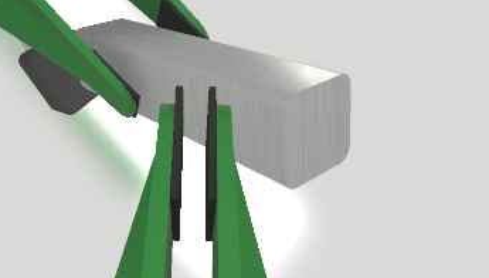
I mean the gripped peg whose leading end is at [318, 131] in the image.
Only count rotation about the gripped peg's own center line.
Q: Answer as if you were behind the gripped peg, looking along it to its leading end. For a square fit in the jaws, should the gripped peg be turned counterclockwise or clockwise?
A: Clockwise
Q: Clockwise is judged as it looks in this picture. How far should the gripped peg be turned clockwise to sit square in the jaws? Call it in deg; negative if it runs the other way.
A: -22
